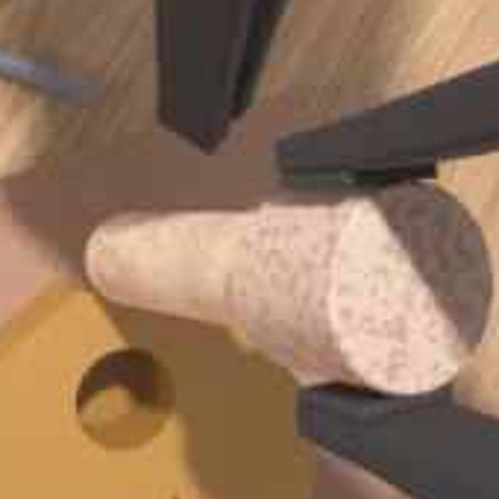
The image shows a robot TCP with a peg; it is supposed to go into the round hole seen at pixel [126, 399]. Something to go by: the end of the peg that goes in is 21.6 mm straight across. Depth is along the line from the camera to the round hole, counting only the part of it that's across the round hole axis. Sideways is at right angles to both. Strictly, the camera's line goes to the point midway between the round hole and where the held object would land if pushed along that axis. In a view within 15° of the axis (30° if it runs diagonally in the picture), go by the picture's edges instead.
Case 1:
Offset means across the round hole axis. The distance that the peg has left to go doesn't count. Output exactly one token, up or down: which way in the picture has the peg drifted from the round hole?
up
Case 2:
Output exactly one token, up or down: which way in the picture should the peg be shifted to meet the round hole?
down
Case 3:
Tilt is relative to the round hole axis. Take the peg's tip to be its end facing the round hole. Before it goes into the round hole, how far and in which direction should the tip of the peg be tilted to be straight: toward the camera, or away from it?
6° away from the camera
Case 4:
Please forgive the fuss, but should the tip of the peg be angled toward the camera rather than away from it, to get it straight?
No
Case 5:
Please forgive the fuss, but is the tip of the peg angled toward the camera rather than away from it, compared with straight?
Yes
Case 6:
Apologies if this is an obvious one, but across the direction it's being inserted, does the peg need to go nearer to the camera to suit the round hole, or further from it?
further
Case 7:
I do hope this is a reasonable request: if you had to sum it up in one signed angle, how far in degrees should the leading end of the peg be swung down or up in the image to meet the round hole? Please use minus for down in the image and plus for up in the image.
+6°
